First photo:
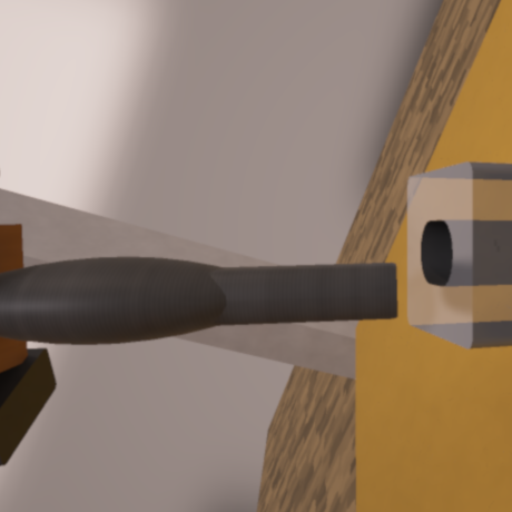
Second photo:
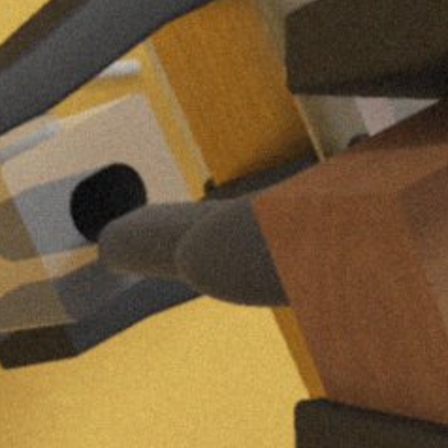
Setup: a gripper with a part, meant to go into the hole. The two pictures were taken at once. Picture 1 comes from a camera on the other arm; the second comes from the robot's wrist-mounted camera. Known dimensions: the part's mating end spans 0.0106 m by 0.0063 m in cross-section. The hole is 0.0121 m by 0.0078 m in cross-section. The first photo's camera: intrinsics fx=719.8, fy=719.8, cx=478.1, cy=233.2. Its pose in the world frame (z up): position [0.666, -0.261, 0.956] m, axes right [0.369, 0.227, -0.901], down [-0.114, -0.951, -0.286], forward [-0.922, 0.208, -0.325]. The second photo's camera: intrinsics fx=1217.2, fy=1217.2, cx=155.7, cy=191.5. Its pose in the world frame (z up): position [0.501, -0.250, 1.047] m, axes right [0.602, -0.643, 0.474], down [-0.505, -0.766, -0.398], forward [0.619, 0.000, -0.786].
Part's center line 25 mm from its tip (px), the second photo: [253, 240]

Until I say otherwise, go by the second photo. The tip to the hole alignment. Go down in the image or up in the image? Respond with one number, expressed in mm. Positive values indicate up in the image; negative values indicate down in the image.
4.8
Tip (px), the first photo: [396, 289]

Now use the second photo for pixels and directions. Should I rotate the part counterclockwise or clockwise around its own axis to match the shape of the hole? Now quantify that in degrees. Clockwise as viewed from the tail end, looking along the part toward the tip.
2 degrees counterclockwise
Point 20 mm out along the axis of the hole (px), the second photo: [226, 172]
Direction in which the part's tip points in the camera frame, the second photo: [-0.46, 0.03, 0.89]
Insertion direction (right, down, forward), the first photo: [0.93, 0.00, 0.37]
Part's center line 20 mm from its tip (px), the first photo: [222, 295]

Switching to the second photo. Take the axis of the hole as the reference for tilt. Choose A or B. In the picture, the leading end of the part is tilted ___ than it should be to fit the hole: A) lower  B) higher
B

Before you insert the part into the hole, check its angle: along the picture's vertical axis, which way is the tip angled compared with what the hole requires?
Up
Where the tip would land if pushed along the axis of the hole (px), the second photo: [113, 243]

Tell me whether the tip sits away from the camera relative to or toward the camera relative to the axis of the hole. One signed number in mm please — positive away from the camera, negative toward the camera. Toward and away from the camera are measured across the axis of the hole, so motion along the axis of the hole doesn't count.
-0.8

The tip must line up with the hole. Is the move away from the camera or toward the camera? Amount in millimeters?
0.8 mm away
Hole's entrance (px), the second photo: [109, 202]

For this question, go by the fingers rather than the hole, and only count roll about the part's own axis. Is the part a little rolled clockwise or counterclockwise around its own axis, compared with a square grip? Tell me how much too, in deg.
23 degrees counterclockwise
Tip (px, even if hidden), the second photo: [136, 238]
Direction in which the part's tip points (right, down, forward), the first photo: [0.99, -0.02, 0.12]
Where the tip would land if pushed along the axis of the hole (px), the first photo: [430, 288]
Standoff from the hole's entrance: 4.2 mm

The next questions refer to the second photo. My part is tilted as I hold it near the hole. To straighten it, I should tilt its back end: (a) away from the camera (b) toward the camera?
a
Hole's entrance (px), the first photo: [435, 252]

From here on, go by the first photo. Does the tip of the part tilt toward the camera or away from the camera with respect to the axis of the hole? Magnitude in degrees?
15 degrees toward
